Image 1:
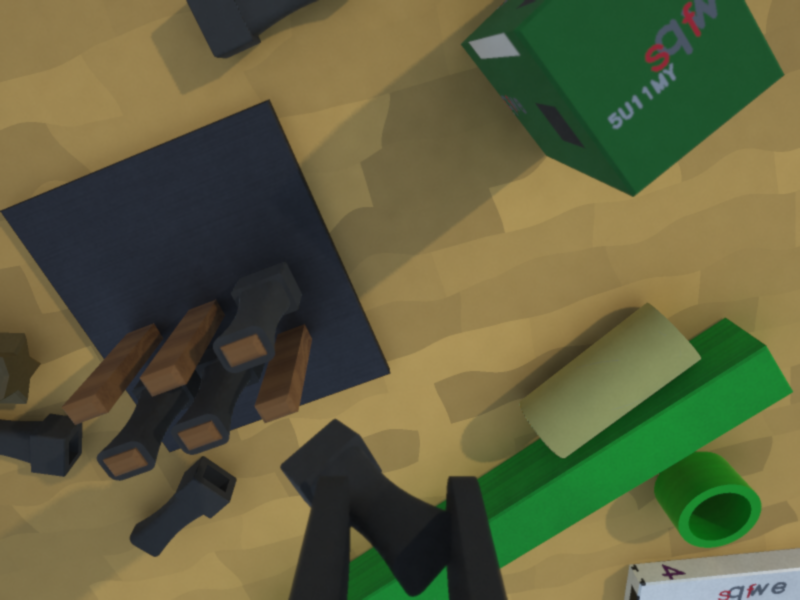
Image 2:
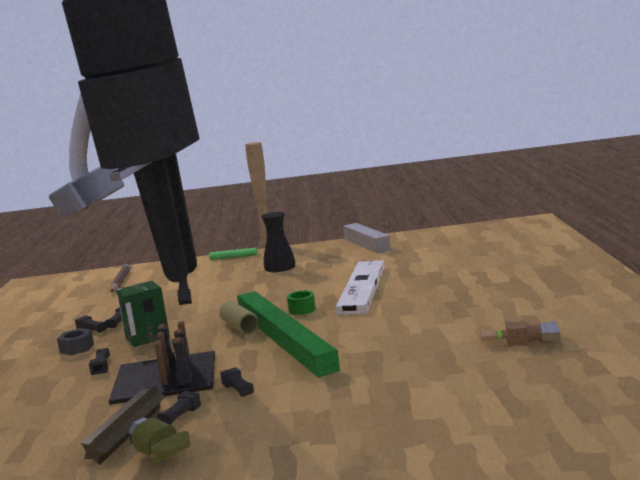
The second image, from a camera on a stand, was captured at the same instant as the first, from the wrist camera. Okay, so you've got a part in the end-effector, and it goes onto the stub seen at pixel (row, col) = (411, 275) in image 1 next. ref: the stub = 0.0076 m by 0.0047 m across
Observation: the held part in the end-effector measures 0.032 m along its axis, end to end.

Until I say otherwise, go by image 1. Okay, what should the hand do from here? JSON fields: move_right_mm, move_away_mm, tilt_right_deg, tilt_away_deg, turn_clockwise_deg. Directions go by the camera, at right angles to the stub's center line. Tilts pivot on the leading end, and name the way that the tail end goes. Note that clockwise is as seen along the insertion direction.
{"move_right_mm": -10.0, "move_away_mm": 0.4, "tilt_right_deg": -28, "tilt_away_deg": 20, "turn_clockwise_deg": 4}
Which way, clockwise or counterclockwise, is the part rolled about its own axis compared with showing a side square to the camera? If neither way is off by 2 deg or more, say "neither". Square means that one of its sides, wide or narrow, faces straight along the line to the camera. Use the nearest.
Clockwise
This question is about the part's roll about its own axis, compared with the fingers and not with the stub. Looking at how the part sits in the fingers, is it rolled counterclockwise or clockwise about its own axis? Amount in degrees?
Counterclockwise, 30 deg
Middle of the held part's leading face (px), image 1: (320,459)
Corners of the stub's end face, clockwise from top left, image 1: (259,410), (285,401), (291,412), (266,421)
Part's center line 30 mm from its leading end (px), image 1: (419,544)
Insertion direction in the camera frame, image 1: [-0.06, -0.40, 0.92]
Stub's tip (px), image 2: (180,322)
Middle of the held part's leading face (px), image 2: (185,302)
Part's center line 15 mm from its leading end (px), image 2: (183,283)
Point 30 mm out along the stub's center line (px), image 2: (174,285)
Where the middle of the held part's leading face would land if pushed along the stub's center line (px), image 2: (187,317)
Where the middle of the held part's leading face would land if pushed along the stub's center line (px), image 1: (325,416)
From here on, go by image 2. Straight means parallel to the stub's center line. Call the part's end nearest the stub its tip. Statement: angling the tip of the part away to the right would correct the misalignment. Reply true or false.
true
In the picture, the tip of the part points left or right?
left
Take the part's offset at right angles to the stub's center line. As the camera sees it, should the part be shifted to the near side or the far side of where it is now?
the near side
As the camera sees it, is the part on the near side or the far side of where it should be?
the far side
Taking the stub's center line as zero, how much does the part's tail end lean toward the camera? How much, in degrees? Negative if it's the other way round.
-33
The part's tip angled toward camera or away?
toward
